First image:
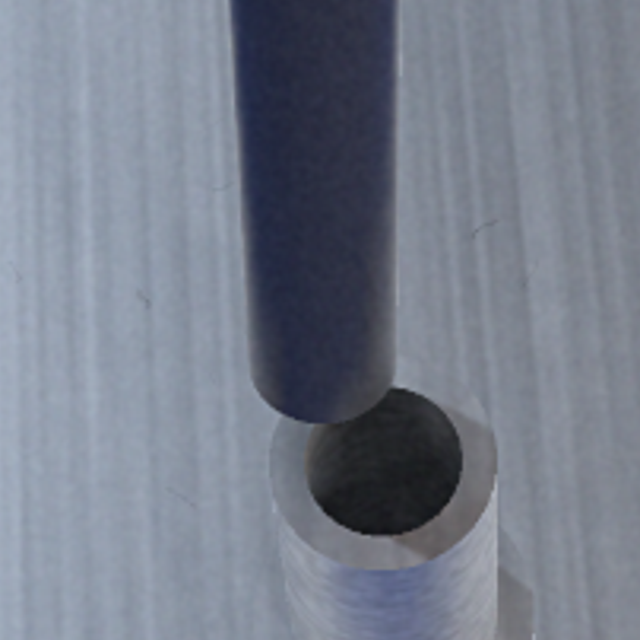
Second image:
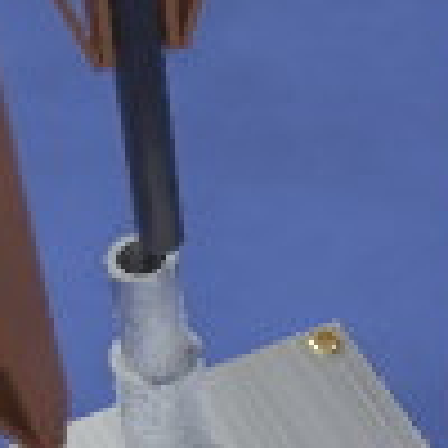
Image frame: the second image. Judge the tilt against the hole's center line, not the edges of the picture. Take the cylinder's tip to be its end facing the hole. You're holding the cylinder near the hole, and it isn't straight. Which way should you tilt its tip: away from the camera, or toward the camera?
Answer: toward
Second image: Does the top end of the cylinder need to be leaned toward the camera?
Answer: No
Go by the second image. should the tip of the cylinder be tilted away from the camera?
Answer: no
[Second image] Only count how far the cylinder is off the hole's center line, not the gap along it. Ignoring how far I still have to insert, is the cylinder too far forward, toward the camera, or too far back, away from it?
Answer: It's too far forward.
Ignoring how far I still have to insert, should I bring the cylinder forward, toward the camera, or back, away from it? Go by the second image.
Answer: I should bring it back.
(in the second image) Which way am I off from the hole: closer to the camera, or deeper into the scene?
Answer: Closer to the camera.
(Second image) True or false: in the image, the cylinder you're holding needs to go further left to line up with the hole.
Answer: True
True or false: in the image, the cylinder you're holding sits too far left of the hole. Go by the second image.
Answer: False
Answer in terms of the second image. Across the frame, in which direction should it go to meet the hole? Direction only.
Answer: left
